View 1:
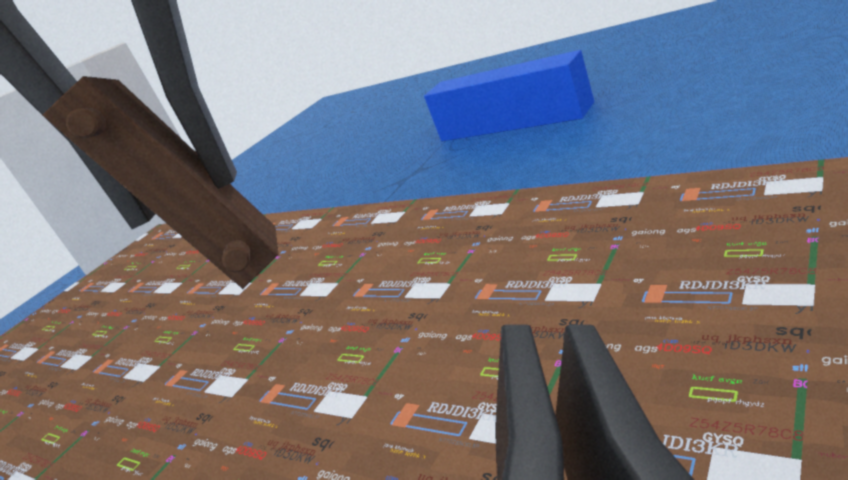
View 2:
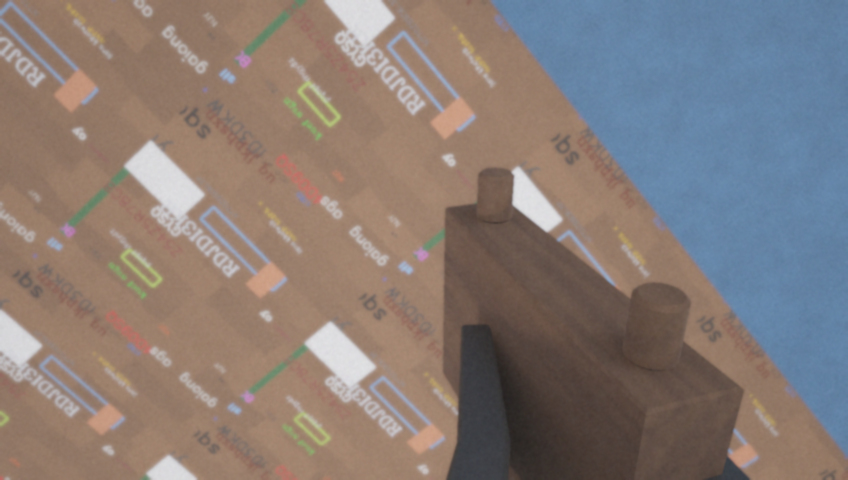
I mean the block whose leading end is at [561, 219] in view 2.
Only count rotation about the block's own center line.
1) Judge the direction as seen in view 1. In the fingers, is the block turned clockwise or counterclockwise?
Counterclockwise
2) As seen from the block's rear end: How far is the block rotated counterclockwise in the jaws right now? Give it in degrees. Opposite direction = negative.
-19
